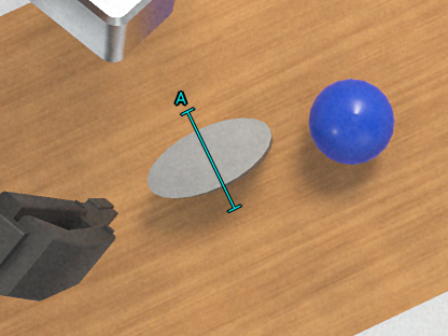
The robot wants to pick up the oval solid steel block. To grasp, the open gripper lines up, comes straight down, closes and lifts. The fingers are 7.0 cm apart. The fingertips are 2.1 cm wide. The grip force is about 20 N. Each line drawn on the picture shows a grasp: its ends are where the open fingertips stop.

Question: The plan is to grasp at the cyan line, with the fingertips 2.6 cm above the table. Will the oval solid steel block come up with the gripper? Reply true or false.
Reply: true
